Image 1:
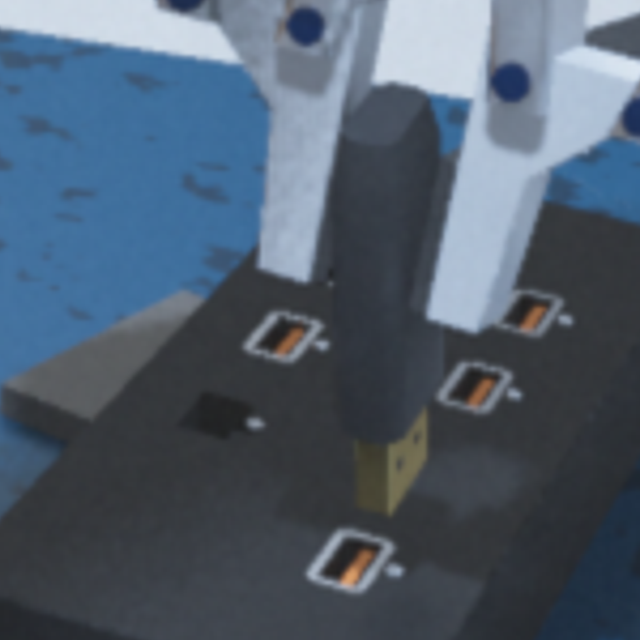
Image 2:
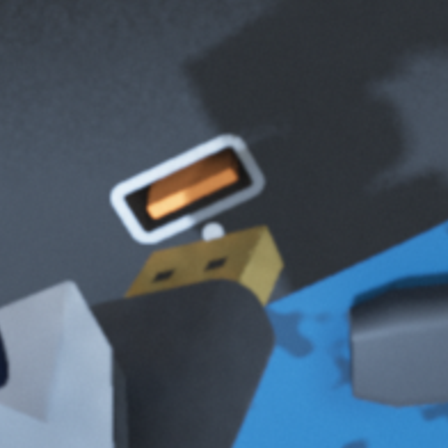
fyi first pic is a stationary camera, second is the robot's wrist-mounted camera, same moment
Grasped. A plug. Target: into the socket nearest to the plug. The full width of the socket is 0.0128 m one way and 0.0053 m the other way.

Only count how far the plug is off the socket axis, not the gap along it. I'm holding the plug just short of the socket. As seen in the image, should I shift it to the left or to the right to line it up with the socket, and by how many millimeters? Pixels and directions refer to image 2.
To the left, 3.2 mm

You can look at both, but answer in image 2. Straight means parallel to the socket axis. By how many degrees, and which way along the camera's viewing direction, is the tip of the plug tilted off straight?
2° toward the camera

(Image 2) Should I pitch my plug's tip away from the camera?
Yes.

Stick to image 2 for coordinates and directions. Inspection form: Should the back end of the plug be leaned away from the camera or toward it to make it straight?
The back end should be leaned 2° toward the camera.

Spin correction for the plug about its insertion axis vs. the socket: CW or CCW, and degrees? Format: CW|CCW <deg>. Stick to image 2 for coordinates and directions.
CCW 5

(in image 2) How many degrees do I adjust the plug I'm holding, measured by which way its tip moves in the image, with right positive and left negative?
-15°

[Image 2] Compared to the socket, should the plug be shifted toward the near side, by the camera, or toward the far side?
Toward the near side, 1.5 mm.

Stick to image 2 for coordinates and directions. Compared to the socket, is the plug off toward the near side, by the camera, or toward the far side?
Toward the far side, 1.5 mm.
